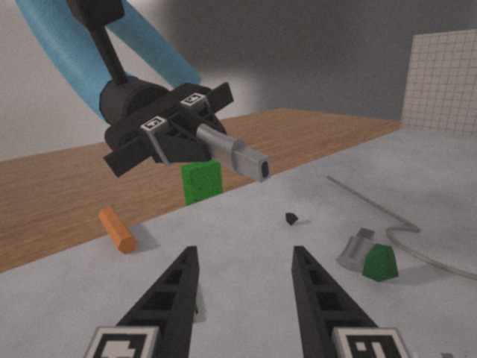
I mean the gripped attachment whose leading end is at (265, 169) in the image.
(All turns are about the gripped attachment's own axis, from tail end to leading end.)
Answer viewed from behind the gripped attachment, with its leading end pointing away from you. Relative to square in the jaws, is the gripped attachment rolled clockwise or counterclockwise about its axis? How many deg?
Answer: Counterclockwise, 10°
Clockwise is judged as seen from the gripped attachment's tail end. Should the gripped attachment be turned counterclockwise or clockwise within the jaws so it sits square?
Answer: Clockwise
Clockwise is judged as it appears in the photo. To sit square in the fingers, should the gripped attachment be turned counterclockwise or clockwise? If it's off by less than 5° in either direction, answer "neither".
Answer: Counterclockwise
